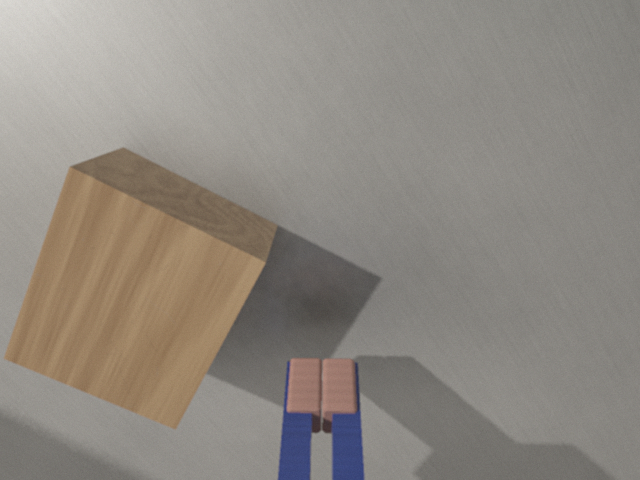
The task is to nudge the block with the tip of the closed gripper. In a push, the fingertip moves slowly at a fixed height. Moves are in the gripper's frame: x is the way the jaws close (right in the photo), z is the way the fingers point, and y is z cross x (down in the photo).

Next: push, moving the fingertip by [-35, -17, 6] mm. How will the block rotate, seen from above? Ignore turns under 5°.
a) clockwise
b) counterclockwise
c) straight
c

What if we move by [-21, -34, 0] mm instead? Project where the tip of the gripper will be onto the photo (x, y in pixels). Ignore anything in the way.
[228, 279]
